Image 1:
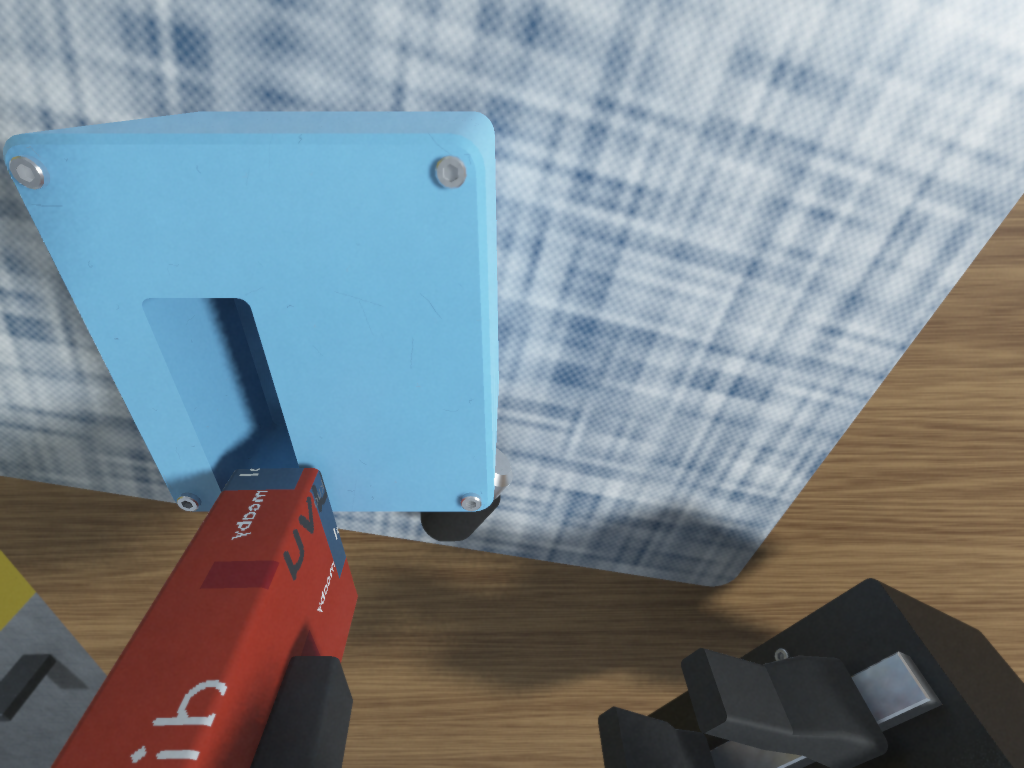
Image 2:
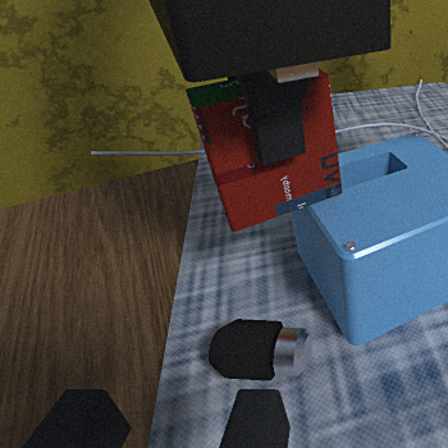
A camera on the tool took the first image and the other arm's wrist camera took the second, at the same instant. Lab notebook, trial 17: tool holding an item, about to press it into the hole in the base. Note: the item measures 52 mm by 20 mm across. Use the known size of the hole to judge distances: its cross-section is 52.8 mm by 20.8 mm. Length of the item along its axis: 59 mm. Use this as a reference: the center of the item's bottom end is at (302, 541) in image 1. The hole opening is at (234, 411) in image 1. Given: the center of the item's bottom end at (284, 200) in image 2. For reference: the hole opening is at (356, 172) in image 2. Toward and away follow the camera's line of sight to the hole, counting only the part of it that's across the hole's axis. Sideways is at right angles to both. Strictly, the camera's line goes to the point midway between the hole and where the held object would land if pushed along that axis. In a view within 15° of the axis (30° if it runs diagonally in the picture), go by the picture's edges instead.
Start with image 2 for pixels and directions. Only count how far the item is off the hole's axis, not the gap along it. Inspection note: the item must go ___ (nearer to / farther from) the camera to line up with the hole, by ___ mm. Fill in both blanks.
Farther from, 18.4 mm
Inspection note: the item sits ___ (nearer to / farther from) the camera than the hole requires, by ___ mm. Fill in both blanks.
Nearer to, 18.4 mm
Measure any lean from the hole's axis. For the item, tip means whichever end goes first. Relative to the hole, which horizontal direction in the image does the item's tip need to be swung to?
Left
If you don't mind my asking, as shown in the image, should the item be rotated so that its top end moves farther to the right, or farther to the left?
Its top end should move 2° farther to the right.
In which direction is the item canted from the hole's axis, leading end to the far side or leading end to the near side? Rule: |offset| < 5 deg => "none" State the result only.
none
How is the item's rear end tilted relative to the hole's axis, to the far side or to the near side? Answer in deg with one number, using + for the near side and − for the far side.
+2
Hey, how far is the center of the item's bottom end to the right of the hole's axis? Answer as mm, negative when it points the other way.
-36.3
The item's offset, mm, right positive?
-36.3 mm
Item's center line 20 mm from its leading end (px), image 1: (273, 615)
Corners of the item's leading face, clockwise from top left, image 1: (231, 469), (319, 467), (358, 599), (288, 600)
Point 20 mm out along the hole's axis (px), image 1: (182, 475)
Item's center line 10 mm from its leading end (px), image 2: (280, 183)
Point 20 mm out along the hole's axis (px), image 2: (354, 139)
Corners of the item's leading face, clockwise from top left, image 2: (222, 207), (327, 172), (343, 192), (232, 233)
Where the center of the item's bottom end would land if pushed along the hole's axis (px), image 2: (284, 202)
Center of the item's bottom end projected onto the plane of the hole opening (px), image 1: (304, 537)
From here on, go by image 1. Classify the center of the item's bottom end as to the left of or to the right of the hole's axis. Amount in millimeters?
Right, 28.0 mm
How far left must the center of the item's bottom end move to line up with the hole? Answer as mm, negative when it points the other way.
+28.0
